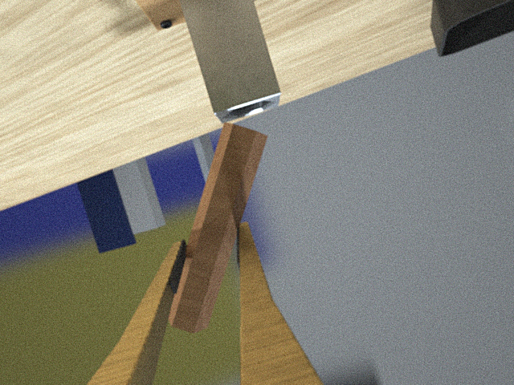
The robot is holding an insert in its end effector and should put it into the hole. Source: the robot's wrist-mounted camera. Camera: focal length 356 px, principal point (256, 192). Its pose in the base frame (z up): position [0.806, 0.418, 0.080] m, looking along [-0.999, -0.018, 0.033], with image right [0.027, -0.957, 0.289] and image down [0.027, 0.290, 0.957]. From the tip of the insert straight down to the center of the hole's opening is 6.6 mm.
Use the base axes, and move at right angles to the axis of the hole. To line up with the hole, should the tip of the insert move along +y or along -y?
-y
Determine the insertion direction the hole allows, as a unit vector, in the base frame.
[0.00, 0.00, -1.00]
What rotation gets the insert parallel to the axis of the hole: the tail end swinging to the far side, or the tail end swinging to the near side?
near side
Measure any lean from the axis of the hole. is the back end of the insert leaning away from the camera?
yes
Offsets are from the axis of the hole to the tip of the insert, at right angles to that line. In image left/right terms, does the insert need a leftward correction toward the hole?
No
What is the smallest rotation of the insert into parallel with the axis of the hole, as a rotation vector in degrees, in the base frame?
[34, 5, 0]
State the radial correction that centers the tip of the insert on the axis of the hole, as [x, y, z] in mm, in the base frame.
[0.4, -3.2, 0.0]
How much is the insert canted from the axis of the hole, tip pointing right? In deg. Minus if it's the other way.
34
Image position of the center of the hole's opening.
(249, 110)
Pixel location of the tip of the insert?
(246, 129)
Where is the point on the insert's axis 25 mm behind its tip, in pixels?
(227, 189)
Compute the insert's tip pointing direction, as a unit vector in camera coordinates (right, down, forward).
[0.30, -0.95, -0.10]
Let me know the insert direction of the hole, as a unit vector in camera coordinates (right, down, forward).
[-0.29, -0.96, -0.03]
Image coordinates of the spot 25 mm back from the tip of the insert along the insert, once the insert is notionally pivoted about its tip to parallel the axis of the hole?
(264, 190)
